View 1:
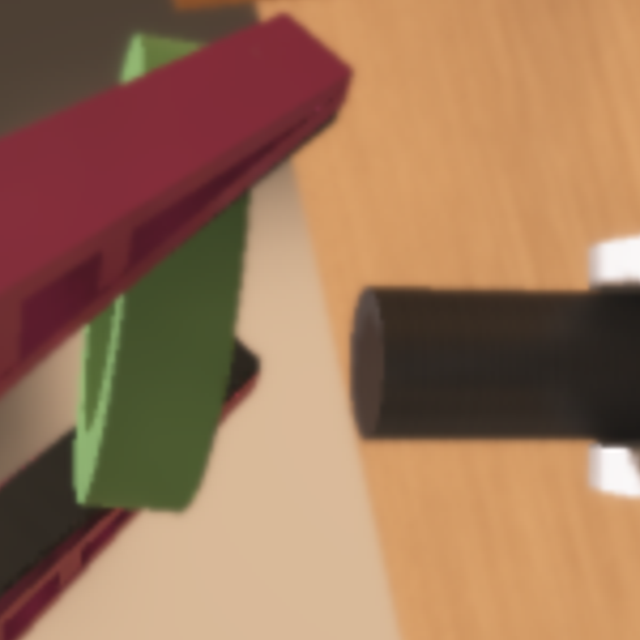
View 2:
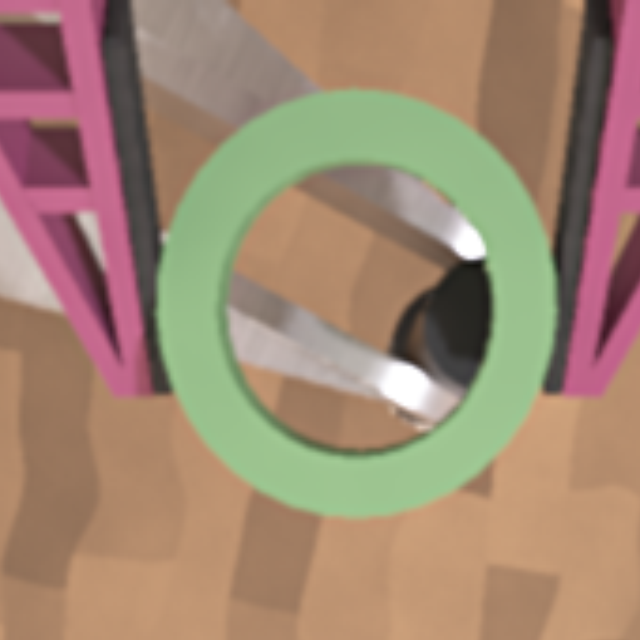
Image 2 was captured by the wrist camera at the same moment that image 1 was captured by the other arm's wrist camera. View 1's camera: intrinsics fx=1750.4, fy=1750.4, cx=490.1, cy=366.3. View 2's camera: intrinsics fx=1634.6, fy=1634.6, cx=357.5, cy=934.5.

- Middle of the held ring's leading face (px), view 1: (208, 283)
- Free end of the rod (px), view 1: (365, 364)
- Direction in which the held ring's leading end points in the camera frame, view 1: [0.95, 0.11, 0.29]
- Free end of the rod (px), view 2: (489, 324)
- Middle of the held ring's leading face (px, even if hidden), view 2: (360, 311)
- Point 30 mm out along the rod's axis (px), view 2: (520, 297)
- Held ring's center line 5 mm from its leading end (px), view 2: (356, 312)
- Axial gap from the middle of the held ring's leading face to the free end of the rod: 13.5 mm
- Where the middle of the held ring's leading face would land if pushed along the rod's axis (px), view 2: (359, 322)
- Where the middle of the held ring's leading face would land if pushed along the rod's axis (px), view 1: (398, 287)

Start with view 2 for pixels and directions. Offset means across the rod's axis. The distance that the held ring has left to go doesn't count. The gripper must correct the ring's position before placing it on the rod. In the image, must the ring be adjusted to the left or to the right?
To the right

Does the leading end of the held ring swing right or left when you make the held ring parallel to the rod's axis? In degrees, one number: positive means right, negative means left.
-3

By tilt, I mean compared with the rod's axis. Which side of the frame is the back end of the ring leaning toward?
Left

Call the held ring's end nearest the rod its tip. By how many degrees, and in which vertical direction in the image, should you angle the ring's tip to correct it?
5° down

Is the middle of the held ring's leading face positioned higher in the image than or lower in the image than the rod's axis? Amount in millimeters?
Higher, 0.2 mm
